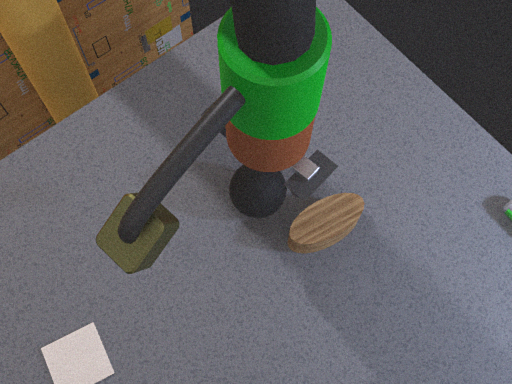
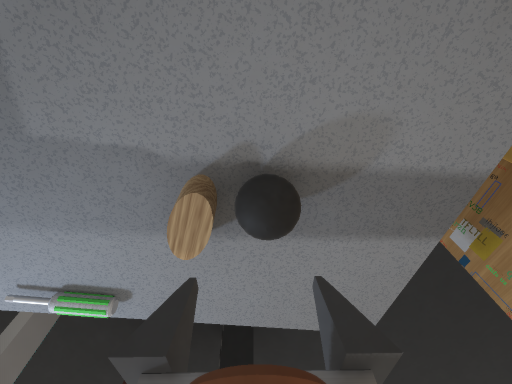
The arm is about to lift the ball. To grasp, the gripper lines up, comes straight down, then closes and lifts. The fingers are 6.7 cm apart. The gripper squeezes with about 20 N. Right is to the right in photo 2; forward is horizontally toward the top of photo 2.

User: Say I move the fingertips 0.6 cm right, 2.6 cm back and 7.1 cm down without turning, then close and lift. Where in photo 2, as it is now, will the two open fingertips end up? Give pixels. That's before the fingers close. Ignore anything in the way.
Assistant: (223, 232) and (298, 231)

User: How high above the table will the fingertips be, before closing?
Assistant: 3.4 cm

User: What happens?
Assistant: It slips out as the fingers close.

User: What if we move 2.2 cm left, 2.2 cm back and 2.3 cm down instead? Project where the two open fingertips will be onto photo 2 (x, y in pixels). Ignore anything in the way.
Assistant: (176, 274) and (270, 273)

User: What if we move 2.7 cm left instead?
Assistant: (150, 283) and (266, 281)

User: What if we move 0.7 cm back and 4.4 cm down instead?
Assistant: (209, 237) and (299, 236)

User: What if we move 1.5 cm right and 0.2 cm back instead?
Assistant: (224, 284) and (339, 282)

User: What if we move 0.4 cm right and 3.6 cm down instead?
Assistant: (212, 238) and (308, 237)

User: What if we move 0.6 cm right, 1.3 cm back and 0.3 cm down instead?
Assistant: (211, 292) and (319, 290)

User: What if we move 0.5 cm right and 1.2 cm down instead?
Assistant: (209, 265) and (317, 263)

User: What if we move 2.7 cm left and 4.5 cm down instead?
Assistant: (172, 230) and (264, 229)
